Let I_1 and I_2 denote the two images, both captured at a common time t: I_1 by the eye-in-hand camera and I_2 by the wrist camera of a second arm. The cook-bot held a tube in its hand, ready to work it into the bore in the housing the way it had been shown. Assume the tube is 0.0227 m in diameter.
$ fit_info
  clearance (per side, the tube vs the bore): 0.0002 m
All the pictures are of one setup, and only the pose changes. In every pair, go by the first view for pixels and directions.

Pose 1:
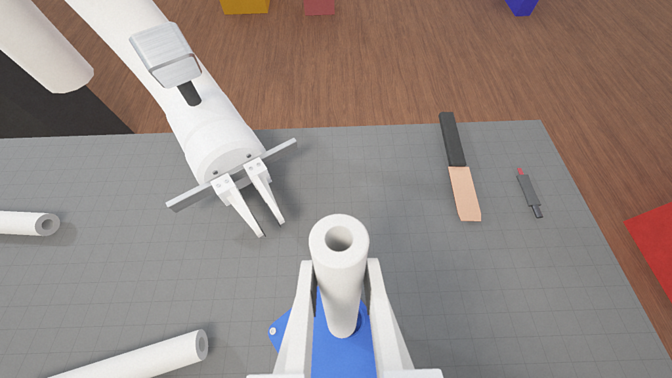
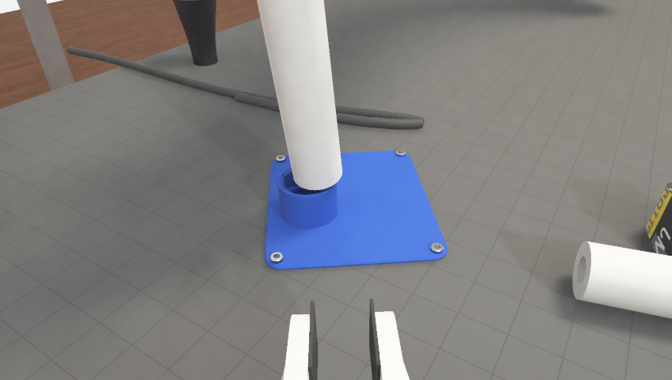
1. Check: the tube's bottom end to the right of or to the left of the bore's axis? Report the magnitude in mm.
Left, 4.6 mm
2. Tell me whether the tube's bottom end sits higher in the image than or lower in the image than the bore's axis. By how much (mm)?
Lower, 2.1 mm

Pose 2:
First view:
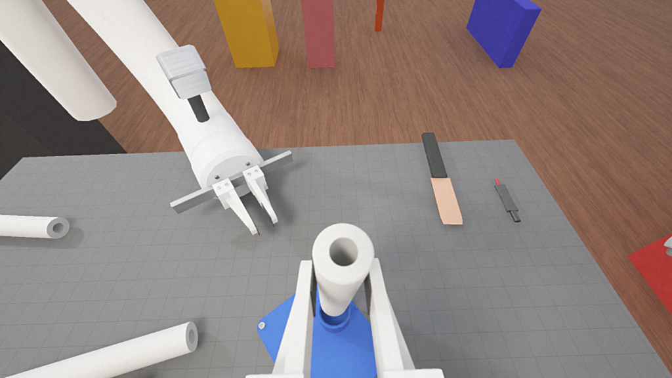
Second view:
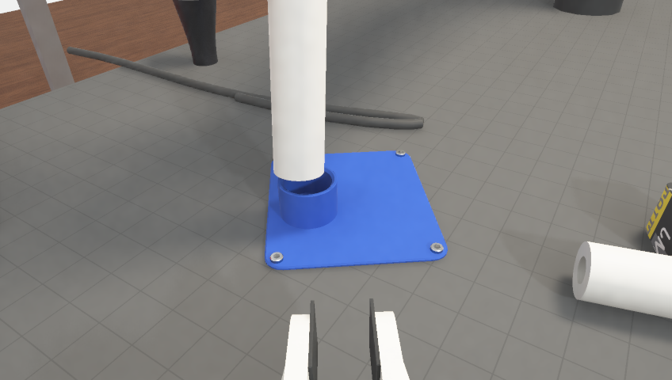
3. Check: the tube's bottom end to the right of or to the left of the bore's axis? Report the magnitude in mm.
Right, 0.4 mm
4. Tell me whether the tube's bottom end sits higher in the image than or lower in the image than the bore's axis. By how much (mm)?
Higher, 5.2 mm

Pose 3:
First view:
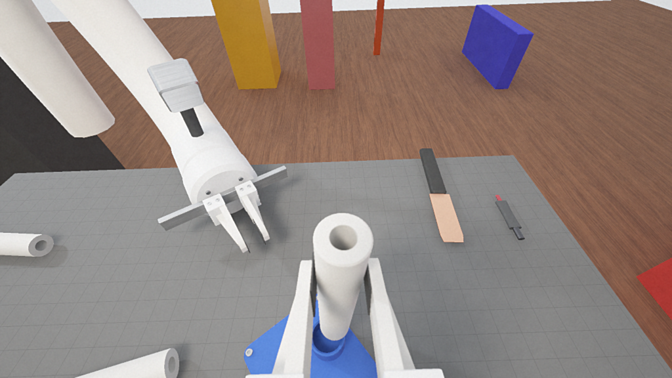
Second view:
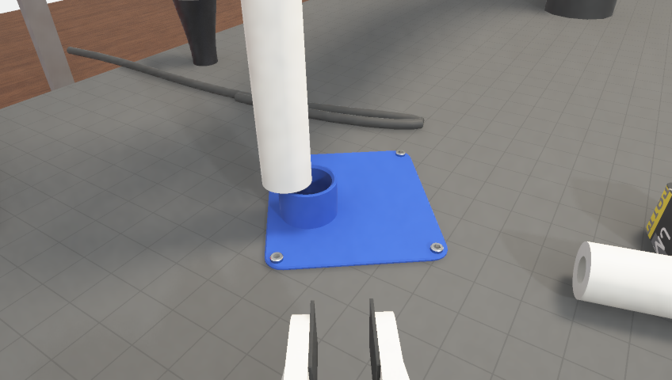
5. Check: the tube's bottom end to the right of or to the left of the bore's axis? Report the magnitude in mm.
Right, 5.8 mm
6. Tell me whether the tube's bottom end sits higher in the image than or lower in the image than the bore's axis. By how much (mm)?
Higher, 7.7 mm
